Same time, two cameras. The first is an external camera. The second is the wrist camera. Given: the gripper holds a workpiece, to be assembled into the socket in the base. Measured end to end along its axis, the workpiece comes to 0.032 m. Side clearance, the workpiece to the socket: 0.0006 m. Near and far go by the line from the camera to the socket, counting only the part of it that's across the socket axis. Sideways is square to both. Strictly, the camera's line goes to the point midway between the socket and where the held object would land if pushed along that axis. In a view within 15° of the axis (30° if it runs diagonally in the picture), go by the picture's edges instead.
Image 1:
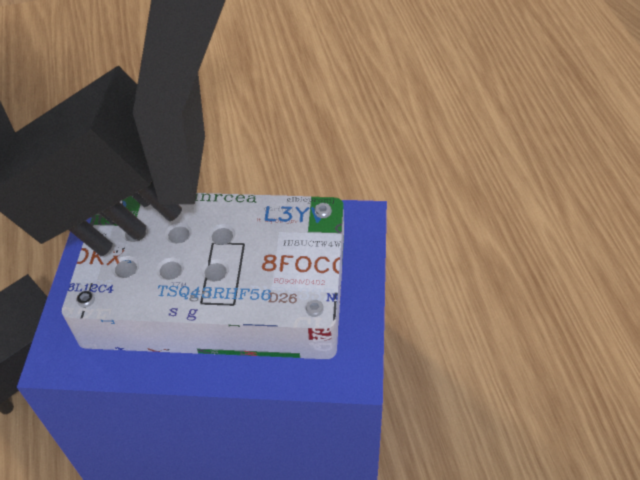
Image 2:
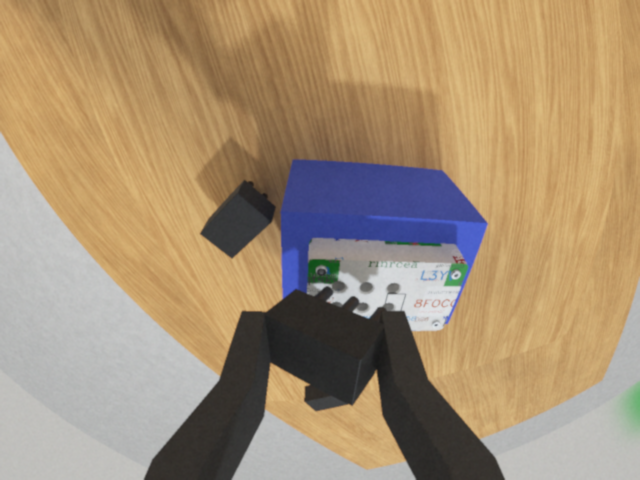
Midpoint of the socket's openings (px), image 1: (174, 250)
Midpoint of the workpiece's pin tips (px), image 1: (144, 215)
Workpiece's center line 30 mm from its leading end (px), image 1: (57, 137)
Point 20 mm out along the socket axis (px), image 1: (159, 201)
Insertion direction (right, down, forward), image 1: [0.03, 0.62, 0.79]
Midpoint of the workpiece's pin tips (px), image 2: (353, 312)
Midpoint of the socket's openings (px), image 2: (364, 298)
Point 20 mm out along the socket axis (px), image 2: (369, 333)
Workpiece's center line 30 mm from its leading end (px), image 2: (311, 357)
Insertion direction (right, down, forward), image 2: [0.00, -0.55, 0.83]
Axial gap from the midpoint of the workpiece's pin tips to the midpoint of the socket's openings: 11 mm
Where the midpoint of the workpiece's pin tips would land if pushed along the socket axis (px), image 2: (351, 294)
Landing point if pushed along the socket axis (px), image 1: (153, 242)

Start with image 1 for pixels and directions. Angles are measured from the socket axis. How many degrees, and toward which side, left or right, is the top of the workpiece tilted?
27 degrees, left

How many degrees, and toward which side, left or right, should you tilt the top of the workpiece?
27 degrees, right

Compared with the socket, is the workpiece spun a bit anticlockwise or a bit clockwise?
anticlockwise

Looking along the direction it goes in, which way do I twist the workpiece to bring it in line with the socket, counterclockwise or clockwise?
Twist it 3° clockwise.

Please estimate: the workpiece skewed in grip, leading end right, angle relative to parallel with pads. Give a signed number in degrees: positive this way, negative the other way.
+33

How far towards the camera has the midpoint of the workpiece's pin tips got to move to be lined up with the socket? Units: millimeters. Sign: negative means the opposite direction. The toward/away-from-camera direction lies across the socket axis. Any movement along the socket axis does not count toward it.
+5

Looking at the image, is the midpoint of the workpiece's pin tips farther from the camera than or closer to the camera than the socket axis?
Farther

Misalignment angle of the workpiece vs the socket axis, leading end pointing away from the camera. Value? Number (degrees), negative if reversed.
-20

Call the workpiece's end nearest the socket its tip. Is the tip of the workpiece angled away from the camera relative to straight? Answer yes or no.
no

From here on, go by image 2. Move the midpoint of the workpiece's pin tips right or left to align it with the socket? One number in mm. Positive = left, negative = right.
-6

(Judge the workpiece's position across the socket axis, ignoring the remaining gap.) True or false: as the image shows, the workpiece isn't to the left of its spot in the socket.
False
